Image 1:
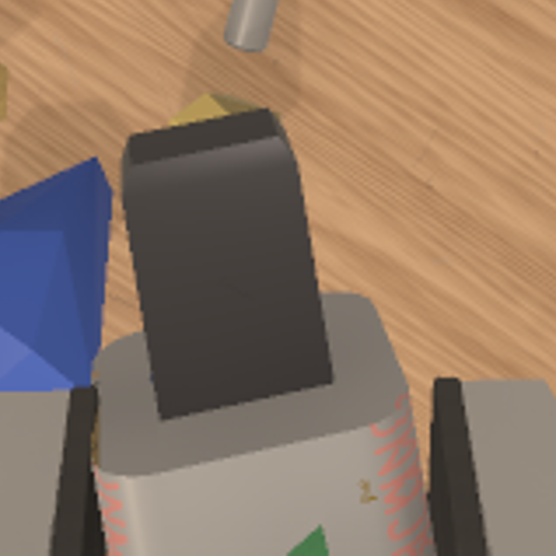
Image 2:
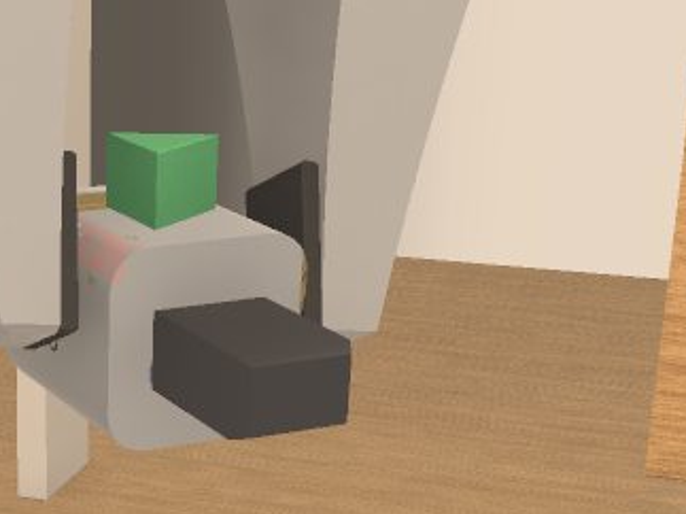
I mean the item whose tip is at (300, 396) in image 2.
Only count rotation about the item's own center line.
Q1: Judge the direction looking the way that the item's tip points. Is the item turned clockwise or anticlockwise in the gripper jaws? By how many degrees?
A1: 6° clockwise

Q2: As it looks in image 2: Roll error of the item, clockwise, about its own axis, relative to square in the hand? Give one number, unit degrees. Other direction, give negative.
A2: -6

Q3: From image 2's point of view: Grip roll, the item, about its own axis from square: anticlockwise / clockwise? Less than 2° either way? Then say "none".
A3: Anticlockwise
